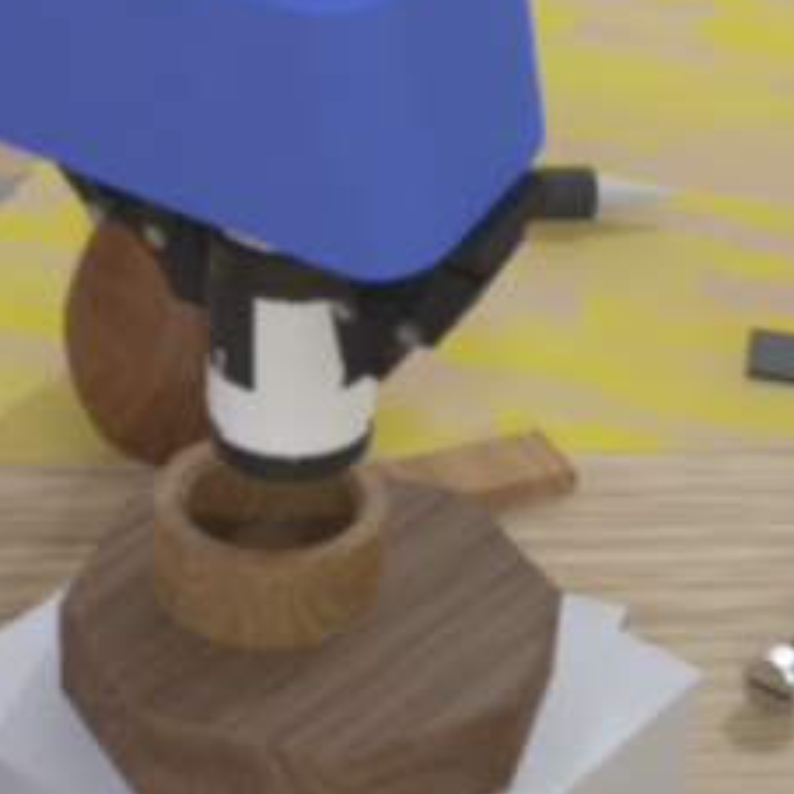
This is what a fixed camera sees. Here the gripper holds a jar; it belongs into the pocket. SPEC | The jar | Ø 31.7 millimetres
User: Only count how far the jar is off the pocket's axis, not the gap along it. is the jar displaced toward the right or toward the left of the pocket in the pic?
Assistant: toward the right
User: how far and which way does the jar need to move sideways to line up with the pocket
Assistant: 3.3 mm left
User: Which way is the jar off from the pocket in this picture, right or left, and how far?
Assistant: Right, 3.3 mm
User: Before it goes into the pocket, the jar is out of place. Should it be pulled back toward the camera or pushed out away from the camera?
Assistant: Pulled back
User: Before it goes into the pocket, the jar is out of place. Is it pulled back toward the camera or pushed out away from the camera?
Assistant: Pushed out
